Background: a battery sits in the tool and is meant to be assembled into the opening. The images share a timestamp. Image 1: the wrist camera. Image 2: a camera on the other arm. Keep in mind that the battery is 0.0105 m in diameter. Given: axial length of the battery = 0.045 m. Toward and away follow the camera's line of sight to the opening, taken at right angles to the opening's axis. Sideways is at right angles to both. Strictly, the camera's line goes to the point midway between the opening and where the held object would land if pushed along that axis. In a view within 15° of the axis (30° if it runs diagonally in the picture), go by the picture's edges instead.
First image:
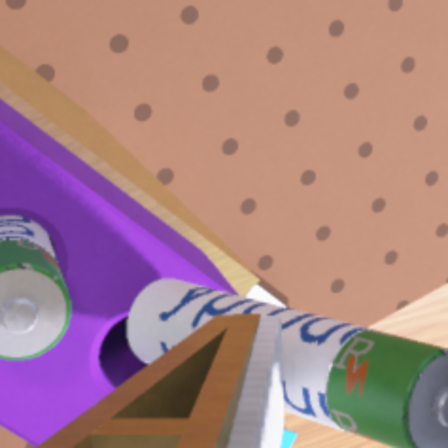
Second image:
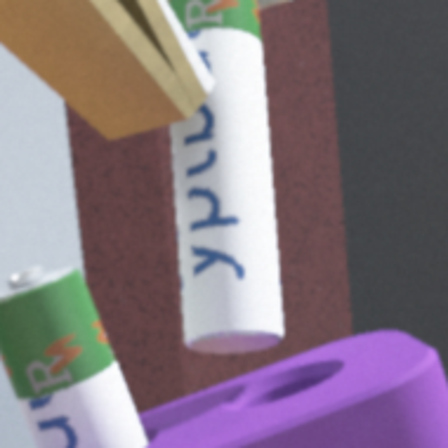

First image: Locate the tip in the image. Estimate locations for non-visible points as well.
(161, 321)
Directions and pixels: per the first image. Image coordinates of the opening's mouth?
(145, 357)
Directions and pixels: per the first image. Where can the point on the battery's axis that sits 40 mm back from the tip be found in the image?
(410, 395)
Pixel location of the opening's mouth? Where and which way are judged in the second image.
(283, 384)
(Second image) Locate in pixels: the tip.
(234, 344)
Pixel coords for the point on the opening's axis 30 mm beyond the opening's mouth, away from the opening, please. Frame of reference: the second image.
(184, 107)
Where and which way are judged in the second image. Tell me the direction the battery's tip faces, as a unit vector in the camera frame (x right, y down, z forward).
[0.09, 0.99, -0.15]
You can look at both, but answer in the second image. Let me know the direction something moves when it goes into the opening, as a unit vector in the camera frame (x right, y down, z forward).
[0.31, 0.92, 0.25]
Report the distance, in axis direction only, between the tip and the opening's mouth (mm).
4.8 mm
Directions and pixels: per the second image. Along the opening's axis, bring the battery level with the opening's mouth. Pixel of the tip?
(249, 385)
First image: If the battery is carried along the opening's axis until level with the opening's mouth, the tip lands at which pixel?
(154, 308)
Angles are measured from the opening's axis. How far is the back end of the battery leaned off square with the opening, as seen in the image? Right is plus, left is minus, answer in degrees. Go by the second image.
15°
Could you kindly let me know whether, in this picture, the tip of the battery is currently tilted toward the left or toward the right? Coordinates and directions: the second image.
The tip is tilted toward the left.
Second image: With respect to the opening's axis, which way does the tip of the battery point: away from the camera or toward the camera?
Toward
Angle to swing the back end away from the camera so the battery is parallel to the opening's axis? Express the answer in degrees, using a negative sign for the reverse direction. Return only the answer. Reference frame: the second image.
-22
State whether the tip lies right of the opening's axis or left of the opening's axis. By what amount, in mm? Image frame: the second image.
Left, 3.4 mm
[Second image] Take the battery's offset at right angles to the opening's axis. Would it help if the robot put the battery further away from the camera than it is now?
No
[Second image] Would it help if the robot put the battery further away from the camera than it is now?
No
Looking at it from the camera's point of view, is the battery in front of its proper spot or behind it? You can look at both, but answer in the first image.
front
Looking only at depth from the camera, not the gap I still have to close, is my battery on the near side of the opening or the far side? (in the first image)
It's on the near side.
